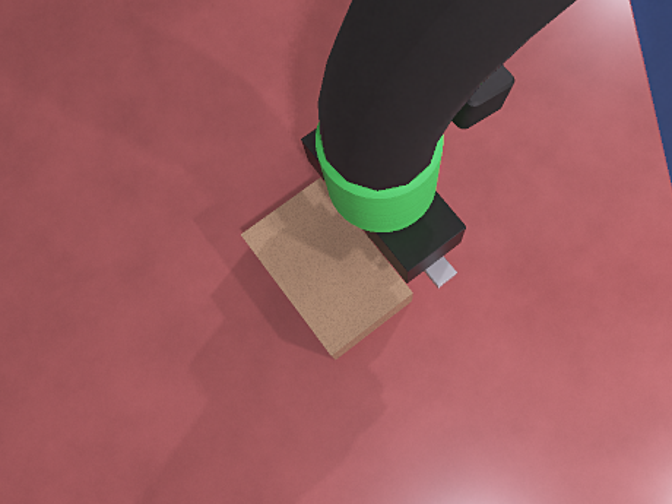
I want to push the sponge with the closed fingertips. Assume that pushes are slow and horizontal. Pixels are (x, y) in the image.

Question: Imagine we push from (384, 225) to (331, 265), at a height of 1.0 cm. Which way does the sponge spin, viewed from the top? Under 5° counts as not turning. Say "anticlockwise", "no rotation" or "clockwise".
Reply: no rotation
